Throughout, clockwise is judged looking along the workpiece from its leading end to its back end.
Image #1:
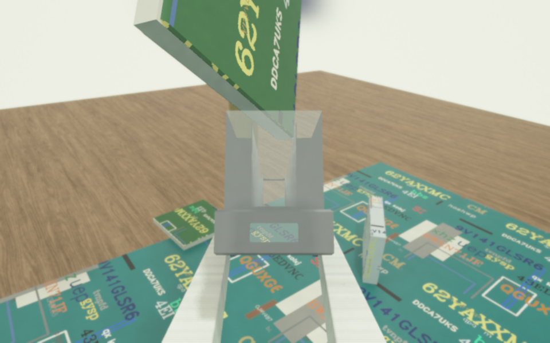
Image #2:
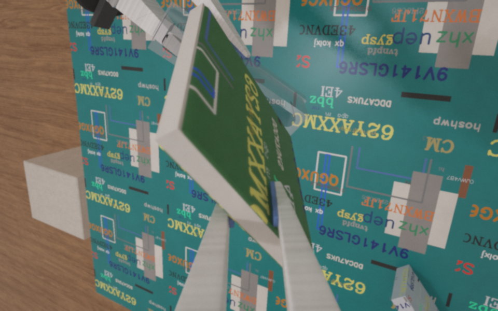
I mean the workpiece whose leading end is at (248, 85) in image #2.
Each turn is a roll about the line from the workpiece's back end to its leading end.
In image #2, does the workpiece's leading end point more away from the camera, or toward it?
Away
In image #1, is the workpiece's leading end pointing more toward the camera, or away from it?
Toward
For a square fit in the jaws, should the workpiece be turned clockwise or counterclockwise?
Counterclockwise
